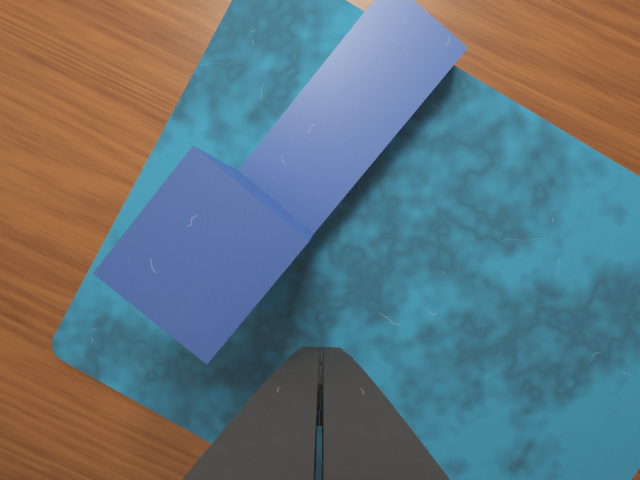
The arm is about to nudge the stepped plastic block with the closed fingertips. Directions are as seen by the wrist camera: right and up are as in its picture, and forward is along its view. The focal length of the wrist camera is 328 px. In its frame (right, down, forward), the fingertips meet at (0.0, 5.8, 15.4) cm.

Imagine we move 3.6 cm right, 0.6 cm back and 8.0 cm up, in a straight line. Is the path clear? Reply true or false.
true
